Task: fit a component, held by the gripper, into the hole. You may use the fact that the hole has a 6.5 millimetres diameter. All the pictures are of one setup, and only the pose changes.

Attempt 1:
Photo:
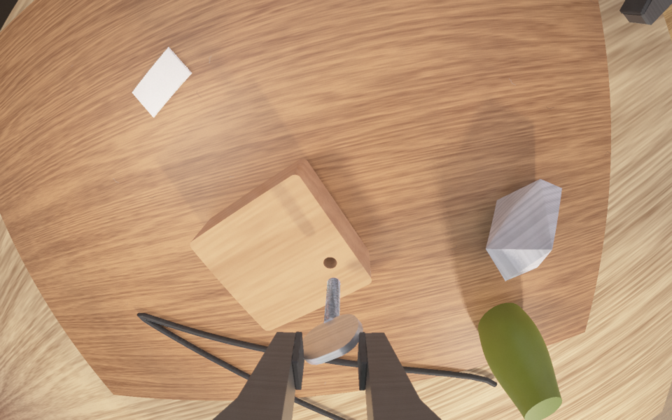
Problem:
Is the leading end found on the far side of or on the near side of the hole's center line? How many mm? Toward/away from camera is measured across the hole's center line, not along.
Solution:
2 mm to the far side
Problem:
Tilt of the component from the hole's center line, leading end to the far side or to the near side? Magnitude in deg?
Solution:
0°
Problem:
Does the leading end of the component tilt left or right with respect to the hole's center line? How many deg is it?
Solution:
0°
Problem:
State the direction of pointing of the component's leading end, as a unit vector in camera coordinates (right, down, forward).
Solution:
[0.02, -0.40, 0.92]

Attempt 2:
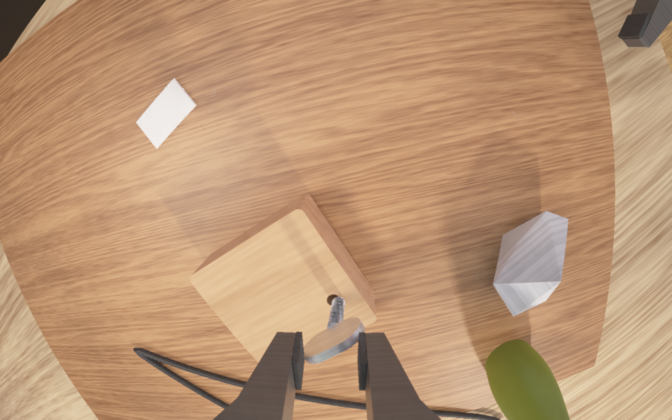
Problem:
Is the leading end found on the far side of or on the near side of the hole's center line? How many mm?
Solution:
0 mm
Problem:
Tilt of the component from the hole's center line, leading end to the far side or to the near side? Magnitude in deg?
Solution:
8° to the far side
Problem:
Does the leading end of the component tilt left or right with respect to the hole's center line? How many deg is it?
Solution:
2° right
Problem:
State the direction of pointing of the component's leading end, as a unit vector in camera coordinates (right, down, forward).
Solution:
[0.06, -0.13, 0.99]

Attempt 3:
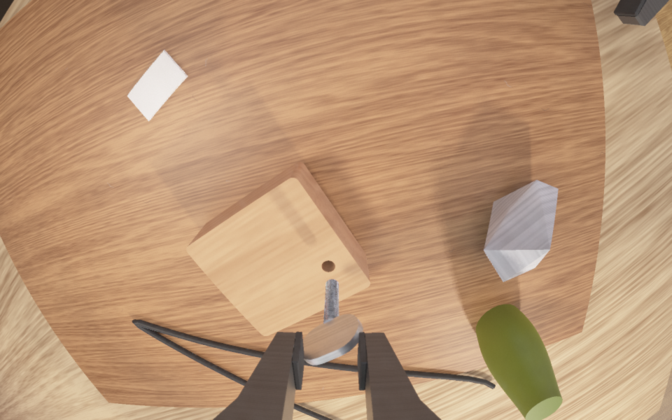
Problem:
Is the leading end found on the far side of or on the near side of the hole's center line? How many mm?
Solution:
2 mm to the far side
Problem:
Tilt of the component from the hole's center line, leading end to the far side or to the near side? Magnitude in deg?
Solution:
0°
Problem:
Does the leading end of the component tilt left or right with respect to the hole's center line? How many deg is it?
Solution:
0°
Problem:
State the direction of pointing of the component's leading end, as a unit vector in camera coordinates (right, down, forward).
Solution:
[0.00, -0.38, 0.93]

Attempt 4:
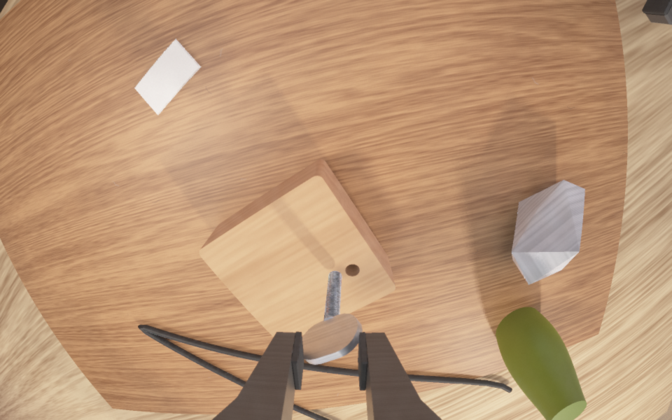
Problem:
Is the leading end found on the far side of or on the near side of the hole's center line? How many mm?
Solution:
0 mm
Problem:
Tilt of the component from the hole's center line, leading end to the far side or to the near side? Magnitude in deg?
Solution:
7° to the near side
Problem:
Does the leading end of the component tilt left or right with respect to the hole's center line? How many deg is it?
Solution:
3° right
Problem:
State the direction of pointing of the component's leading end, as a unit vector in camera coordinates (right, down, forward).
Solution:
[0.05, -0.49, 0.87]

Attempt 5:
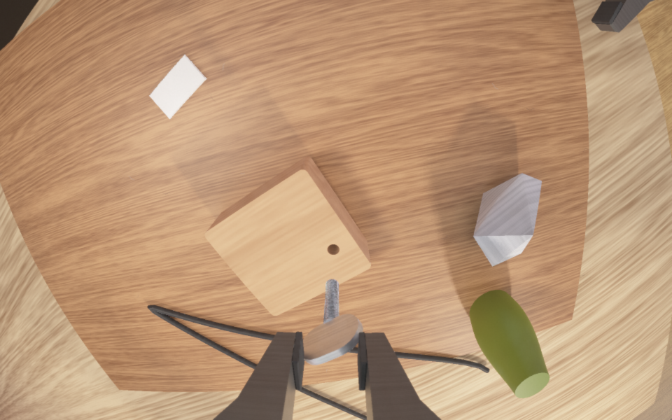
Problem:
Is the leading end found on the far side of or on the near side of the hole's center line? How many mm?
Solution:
0 mm
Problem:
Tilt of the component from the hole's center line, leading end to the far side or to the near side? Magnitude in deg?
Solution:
0°
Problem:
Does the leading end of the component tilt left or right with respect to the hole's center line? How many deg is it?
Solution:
0°
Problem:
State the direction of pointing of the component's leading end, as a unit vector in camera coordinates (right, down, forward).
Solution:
[0.00, -0.38, 0.93]

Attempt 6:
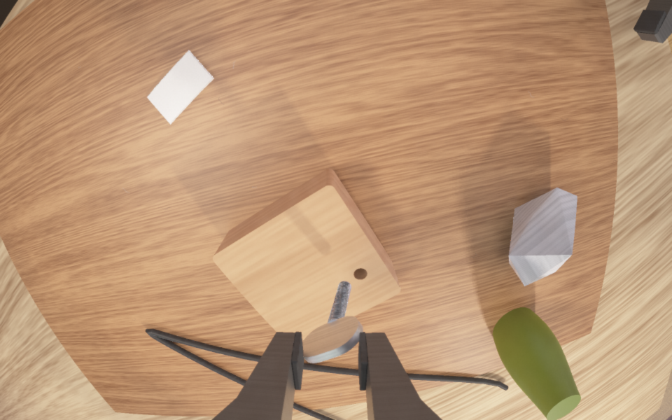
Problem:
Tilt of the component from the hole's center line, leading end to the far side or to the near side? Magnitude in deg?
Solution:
2° to the far side
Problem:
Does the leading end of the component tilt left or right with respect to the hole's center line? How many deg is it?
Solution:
10° right
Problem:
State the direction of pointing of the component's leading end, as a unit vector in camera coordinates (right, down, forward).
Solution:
[0.16, -0.35, 0.92]

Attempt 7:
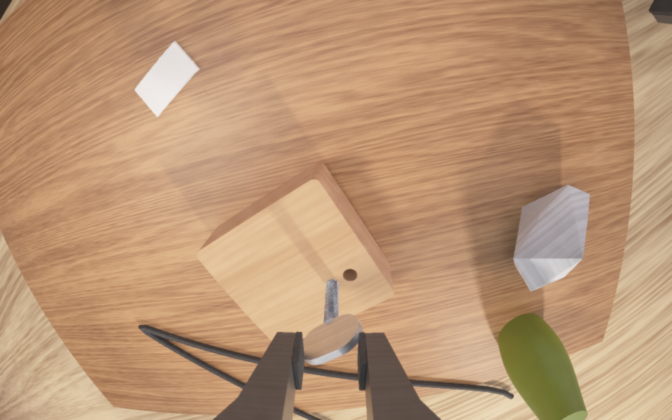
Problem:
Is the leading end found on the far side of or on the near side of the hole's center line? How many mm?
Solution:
5 mm to the far side
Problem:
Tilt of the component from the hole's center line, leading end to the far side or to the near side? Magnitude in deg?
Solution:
0°
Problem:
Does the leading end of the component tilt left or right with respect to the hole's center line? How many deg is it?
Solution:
1° left
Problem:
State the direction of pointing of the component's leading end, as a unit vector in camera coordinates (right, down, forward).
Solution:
[0.00, -0.38, 0.93]

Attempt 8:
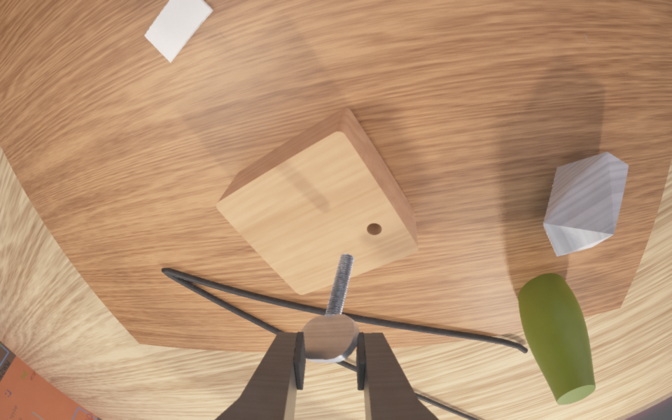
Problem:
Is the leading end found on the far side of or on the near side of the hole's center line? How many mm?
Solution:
6 mm to the far side
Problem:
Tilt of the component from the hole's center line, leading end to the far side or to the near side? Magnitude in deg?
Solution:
14° to the near side
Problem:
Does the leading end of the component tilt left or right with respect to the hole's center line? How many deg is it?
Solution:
6° right
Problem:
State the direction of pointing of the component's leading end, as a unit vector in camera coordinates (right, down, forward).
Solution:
[0.21, -0.74, 0.64]
